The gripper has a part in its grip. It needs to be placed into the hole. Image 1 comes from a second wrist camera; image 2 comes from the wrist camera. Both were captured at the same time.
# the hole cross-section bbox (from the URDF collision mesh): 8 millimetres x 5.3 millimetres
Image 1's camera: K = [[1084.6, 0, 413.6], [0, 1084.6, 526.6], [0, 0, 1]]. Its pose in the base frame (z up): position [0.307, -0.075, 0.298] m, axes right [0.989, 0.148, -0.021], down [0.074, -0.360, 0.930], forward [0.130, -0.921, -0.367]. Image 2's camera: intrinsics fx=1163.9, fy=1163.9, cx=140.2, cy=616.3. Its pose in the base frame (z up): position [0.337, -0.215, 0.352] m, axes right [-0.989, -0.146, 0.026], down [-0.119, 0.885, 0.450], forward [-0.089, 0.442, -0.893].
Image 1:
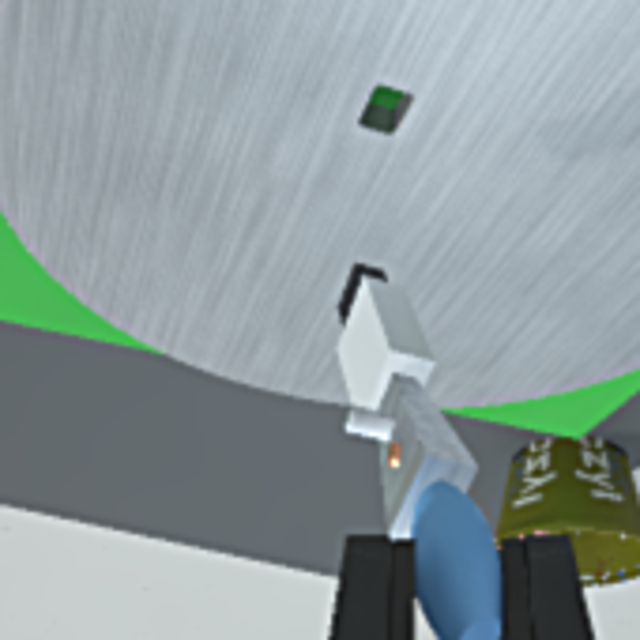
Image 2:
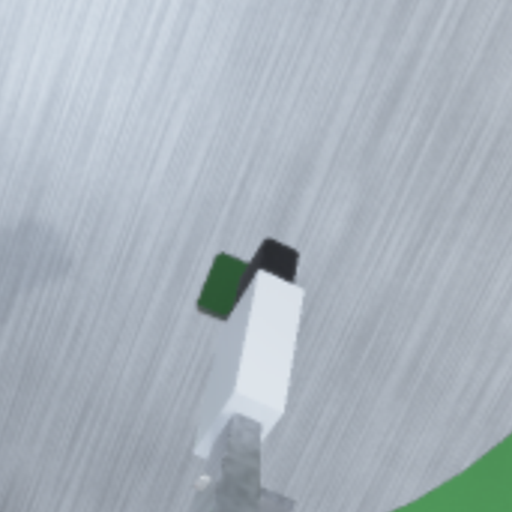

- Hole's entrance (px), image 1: (385, 111)
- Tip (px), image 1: (360, 289)
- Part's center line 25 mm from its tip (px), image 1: (394, 391)
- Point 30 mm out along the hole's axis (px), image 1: (377, 308)
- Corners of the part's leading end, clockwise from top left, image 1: (353, 260), (385, 269), (366, 317), (335, 308)
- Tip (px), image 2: (269, 265)
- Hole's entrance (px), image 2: (224, 288)
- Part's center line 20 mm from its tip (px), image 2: (244, 391)
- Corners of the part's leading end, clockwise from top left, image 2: (266, 234), (301, 250), (272, 294), (238, 279)
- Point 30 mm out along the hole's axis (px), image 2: (249, 342)
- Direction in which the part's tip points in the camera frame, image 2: [0.19, -0.81, 0.55]
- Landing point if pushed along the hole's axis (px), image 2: (247, 233)
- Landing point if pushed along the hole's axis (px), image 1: (367, 147)
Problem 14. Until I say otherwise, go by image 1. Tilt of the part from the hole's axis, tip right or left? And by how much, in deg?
10 deg left
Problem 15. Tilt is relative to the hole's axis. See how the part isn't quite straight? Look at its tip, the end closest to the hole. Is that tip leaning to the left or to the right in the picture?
Left
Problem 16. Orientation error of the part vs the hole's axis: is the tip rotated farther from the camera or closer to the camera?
Farther
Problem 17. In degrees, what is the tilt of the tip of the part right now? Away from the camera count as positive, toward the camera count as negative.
+30°
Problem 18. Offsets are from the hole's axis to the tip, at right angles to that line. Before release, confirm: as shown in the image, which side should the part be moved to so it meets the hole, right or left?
Right
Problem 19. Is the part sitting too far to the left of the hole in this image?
Yes
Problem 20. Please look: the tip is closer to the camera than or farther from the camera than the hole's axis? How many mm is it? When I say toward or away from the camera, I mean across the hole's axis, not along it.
7.1 mm farther
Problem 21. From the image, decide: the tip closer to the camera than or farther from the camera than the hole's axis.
Farther
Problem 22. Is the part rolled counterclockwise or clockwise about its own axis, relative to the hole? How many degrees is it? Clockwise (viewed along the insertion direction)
2 deg clockwise
